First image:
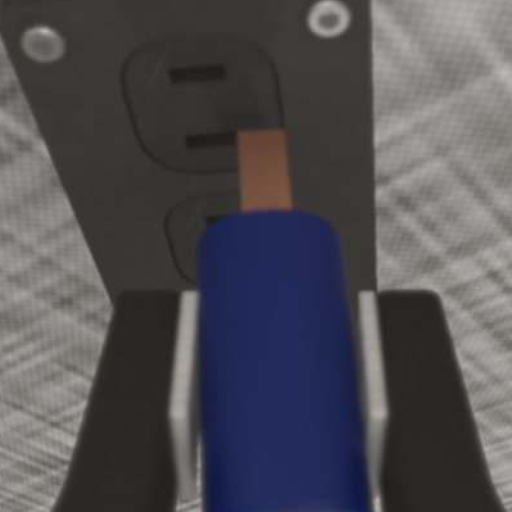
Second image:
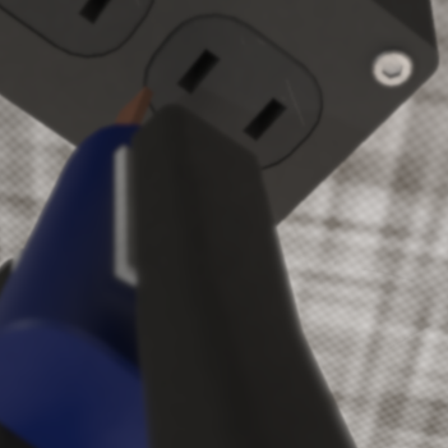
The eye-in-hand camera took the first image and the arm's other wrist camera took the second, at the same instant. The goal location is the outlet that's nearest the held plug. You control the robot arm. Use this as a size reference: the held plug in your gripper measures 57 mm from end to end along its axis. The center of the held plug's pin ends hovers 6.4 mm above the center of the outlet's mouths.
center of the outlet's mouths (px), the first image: (205, 108)
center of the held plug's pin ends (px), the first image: (261, 164)
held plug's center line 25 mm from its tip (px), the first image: (272, 310)
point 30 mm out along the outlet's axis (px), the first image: (200, 281)
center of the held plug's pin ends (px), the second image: (168, 128)
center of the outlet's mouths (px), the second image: (231, 95)
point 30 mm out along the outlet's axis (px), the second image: (206, 204)
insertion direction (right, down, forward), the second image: [0.20, -0.56, 0.80]
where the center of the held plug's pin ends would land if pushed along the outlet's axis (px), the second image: (175, 108)
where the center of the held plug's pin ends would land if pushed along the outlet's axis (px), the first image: (260, 131)
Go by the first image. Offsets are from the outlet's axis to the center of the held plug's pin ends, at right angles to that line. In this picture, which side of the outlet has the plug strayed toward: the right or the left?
It has strayed toward the right.
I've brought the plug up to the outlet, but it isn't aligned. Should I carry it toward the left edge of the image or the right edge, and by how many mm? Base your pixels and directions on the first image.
The left edge, 8 mm
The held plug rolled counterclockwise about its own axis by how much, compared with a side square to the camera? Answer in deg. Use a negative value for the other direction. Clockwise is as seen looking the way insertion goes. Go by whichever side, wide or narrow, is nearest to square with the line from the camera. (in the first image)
-2
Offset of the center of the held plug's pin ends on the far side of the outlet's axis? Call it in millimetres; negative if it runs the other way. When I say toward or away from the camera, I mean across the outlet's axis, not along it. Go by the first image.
+4
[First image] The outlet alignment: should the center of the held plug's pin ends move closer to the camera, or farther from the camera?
closer
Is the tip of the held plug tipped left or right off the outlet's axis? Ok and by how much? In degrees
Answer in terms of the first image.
2° left
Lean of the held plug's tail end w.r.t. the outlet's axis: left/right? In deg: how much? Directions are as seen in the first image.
2° right
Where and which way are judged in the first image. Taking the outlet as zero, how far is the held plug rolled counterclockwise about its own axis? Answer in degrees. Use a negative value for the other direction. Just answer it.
-6
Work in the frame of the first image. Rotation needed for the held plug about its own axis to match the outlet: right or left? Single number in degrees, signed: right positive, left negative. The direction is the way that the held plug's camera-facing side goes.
-6
